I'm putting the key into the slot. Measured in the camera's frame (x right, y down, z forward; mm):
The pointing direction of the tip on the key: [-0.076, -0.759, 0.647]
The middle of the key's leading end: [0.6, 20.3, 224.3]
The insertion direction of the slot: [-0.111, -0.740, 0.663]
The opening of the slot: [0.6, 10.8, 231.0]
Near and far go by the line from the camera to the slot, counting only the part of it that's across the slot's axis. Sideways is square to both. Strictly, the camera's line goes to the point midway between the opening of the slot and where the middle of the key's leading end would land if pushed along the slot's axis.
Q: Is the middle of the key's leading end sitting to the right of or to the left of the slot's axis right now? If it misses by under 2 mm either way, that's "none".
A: none
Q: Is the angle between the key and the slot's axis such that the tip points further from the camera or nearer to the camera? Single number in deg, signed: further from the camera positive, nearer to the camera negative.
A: -1
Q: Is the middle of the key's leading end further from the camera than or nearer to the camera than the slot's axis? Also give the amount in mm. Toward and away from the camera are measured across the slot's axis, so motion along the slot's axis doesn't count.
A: 1.2 mm further
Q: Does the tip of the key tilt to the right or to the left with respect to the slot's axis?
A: right
